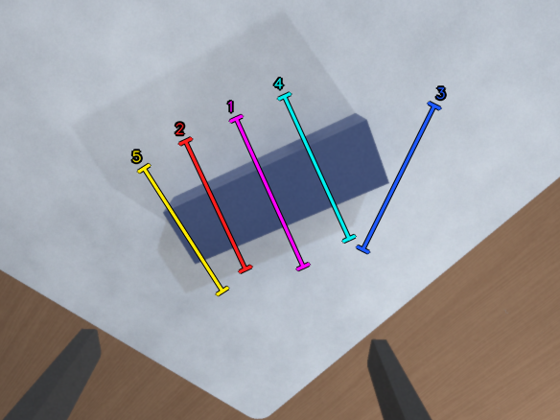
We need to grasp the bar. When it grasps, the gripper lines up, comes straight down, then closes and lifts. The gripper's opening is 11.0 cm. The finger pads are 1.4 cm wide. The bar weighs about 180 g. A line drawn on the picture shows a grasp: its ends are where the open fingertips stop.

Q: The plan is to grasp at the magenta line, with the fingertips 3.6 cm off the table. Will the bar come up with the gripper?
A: No
